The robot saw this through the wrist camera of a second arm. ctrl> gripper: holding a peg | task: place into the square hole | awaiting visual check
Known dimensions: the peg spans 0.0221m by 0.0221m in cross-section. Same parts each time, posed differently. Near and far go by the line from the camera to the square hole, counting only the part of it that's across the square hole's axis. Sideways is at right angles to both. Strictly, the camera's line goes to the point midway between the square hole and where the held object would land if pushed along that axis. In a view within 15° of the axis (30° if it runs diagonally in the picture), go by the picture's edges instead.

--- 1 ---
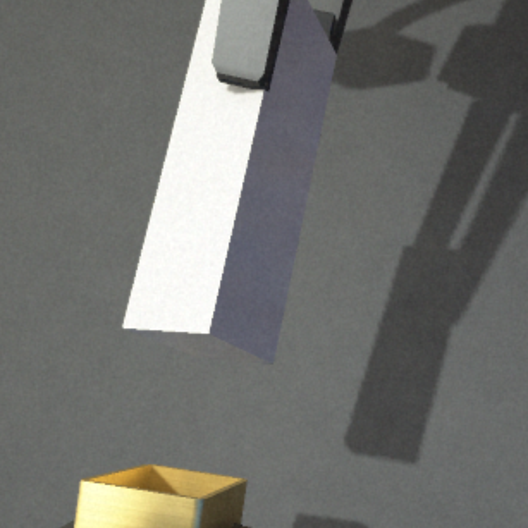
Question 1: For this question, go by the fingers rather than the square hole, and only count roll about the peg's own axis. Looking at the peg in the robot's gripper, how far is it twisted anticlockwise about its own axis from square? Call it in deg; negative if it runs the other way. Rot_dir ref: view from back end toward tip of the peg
-17.6
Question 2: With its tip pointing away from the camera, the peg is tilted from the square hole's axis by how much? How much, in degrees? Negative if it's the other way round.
-8.5
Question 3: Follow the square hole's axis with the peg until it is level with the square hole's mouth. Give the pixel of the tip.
[183, 481]

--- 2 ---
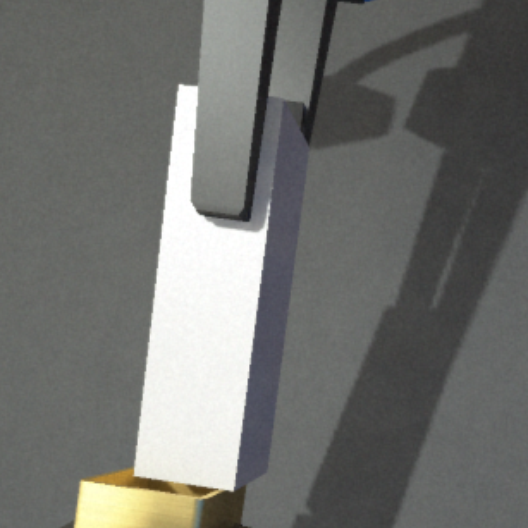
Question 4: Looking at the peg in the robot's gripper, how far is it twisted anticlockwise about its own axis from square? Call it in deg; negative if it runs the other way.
0.0
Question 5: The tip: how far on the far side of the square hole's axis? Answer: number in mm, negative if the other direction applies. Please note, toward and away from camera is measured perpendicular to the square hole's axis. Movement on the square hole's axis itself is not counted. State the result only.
6
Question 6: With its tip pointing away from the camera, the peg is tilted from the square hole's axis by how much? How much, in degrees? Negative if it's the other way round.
1.6
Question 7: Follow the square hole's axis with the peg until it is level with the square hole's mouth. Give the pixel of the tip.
[206, 476]

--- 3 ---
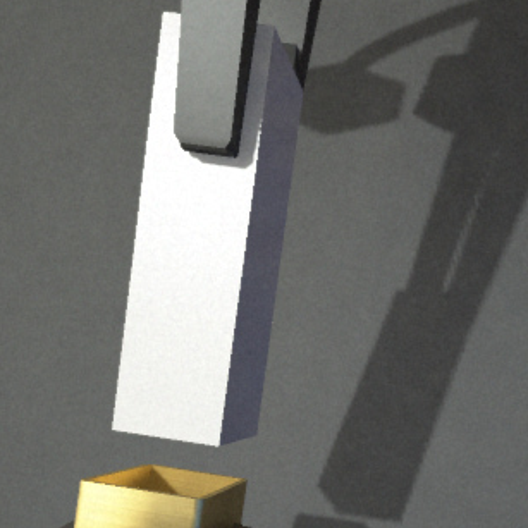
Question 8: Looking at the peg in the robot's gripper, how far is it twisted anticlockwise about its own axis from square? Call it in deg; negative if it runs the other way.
0.0
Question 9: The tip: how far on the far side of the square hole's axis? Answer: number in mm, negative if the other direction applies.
1
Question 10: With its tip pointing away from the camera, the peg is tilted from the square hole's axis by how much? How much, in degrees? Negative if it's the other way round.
1.5
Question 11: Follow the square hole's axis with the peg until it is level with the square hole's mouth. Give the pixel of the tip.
[184, 479]

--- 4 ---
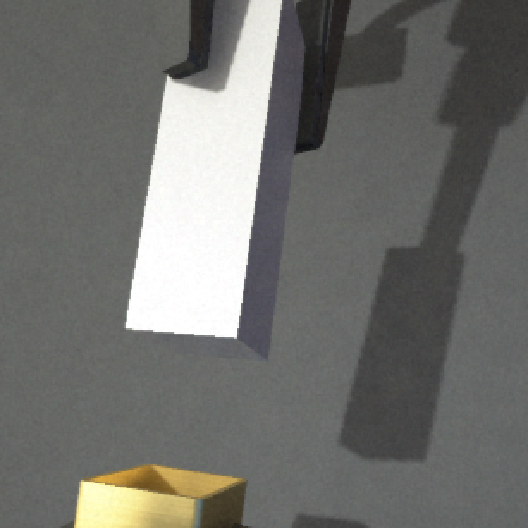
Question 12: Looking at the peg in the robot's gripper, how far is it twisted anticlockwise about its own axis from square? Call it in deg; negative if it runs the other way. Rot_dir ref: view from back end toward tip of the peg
32.3
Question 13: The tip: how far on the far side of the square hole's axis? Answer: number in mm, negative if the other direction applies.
-1
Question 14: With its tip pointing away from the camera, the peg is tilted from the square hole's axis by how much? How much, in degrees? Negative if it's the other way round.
-9.1
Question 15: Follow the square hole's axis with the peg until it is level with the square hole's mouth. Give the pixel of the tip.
[184, 481]

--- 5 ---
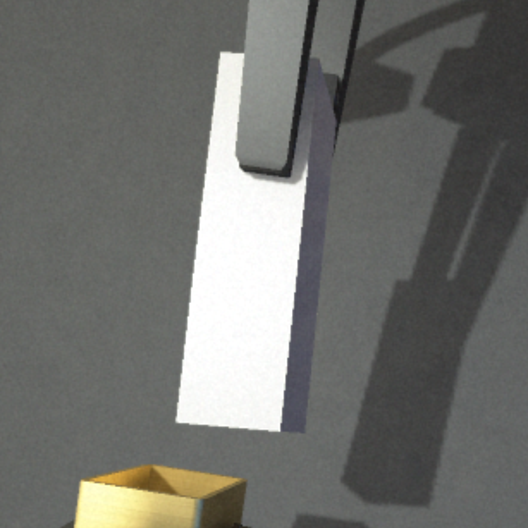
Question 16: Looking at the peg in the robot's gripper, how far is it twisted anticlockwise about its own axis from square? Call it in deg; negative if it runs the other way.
0.2
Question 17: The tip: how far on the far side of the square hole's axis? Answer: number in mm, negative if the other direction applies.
1
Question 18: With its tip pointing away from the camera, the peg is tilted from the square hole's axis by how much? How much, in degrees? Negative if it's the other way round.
-6.1
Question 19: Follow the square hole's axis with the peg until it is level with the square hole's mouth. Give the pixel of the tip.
[238, 483]

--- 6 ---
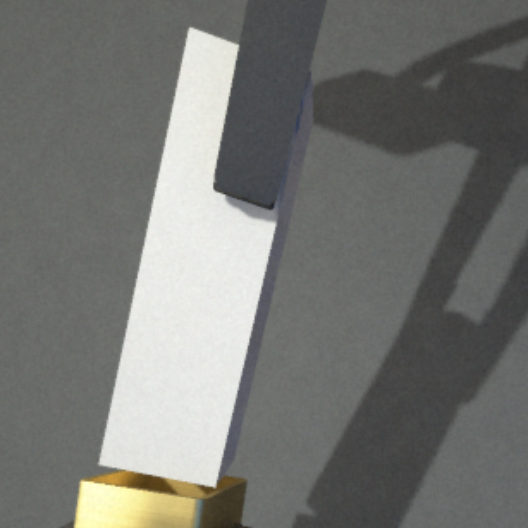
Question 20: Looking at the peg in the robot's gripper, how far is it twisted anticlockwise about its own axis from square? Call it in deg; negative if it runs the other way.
-10.4
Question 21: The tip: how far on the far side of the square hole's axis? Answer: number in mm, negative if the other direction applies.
0
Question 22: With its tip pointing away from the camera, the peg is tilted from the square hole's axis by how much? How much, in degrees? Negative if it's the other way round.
6.7
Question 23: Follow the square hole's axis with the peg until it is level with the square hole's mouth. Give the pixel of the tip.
[171, 479]

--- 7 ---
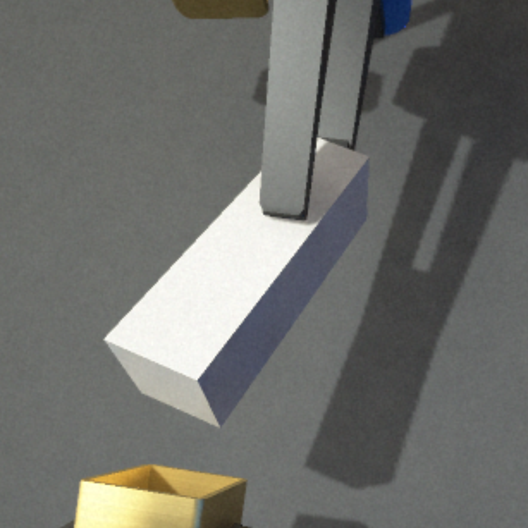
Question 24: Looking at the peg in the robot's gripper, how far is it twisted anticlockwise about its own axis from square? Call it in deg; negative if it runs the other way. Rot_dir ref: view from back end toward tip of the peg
-4.5
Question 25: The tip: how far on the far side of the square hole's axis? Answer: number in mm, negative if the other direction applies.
4
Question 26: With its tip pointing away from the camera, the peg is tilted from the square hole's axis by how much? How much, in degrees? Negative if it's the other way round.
-22.3
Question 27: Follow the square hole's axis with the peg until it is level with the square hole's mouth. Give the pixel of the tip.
[154, 474]

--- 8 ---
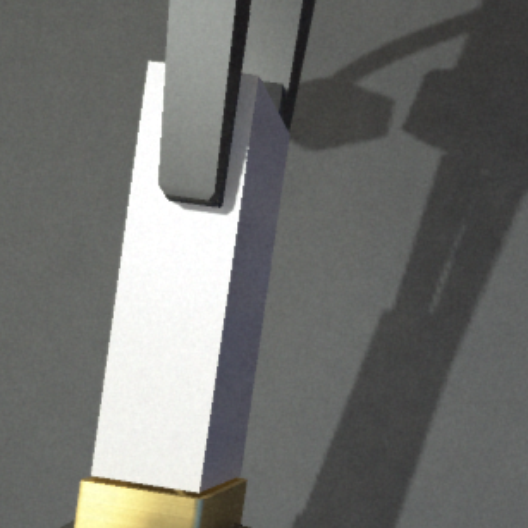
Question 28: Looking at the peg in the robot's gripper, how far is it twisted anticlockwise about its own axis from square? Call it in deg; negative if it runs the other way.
0.0
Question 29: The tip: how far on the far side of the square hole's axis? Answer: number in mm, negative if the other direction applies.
0
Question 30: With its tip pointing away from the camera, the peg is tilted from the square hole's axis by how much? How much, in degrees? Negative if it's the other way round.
0.0
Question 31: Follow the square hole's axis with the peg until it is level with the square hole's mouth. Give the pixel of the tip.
[172, 479]
